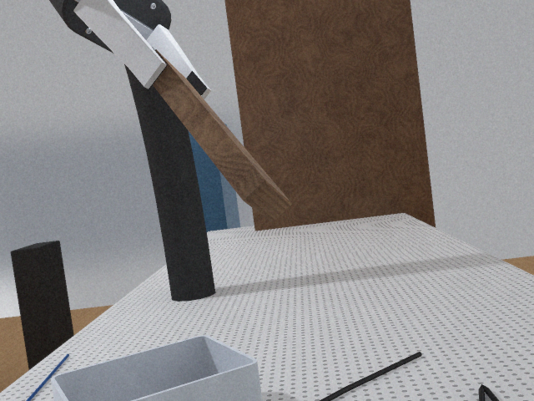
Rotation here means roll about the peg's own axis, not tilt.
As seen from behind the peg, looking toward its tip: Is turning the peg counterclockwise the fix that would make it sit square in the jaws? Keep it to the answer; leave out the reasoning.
no

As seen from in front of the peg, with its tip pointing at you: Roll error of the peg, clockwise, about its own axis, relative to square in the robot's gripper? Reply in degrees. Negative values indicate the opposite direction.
11
